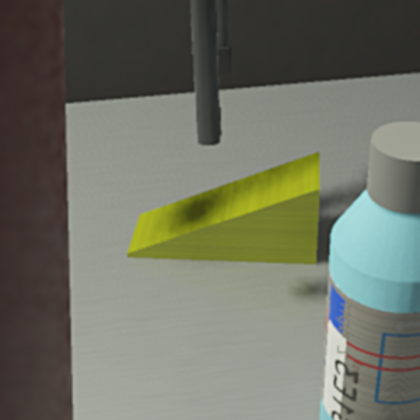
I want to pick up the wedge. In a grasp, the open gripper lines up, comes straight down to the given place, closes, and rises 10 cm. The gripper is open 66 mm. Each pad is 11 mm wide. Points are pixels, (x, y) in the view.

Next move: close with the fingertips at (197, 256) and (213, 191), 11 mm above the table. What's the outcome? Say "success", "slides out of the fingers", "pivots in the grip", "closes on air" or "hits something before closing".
success
